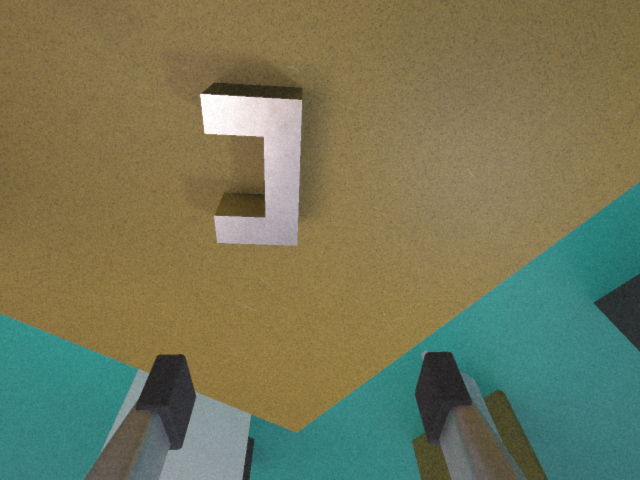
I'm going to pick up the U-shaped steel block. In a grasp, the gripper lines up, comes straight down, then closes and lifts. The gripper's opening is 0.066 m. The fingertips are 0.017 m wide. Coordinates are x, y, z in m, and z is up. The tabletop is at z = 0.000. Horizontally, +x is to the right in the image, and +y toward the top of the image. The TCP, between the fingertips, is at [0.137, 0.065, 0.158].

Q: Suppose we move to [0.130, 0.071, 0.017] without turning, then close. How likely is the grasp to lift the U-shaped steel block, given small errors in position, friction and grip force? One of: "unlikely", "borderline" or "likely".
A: likely
